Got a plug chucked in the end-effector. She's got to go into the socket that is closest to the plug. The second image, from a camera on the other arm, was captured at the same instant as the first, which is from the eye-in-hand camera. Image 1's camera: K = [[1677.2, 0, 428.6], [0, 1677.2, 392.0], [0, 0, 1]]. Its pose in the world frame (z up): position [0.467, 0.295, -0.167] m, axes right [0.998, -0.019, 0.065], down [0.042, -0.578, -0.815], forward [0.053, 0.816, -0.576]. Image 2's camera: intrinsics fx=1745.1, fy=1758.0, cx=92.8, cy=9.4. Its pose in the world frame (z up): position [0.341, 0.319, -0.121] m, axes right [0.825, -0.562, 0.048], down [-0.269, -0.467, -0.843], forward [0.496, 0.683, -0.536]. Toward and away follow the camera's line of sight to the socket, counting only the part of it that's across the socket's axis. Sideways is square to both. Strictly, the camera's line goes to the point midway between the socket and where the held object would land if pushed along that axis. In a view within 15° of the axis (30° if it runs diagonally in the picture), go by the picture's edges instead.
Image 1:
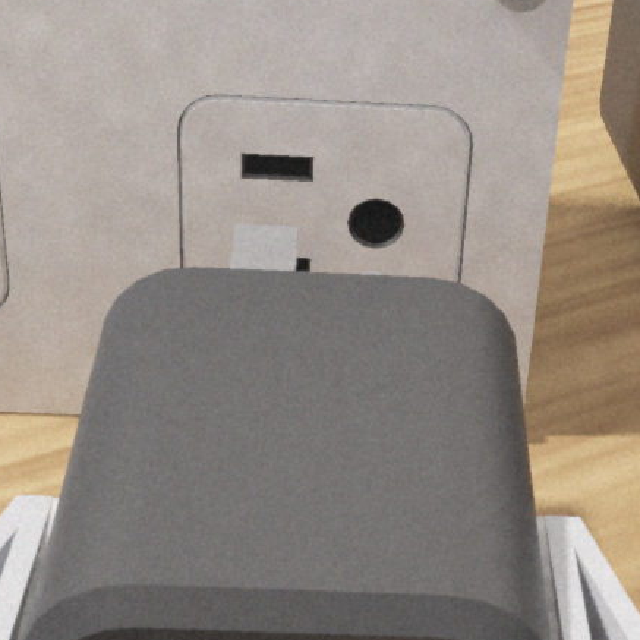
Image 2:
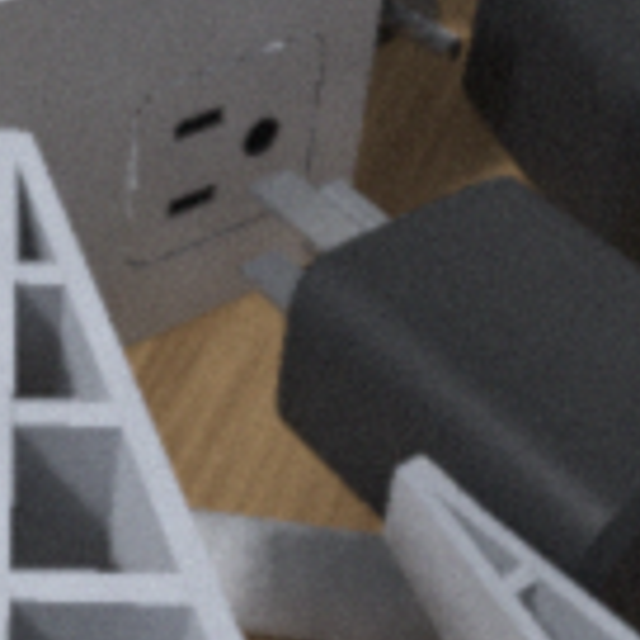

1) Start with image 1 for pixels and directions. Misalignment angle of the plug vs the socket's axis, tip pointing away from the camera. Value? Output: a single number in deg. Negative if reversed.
0

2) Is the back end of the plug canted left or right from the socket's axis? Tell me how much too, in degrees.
0°

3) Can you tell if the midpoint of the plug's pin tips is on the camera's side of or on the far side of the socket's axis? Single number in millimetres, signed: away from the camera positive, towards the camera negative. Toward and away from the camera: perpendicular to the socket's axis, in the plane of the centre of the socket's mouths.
-0.2
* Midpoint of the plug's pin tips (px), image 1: (316, 285)
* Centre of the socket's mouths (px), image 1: (322, 221)
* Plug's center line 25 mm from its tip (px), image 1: (307, 428)
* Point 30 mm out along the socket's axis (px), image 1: (312, 375)
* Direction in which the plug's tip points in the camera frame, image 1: [-0.02, -0.57, 0.82]
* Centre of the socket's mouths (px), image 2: (226, 150)
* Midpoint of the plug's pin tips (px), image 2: (292, 207)
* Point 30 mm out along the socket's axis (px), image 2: (379, 281)
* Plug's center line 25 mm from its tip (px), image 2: (430, 323)
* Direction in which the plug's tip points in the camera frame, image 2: [-0.56, -0.46, 0.68]
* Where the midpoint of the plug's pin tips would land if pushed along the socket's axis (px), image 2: (225, 149)
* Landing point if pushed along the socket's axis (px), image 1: (321, 219)
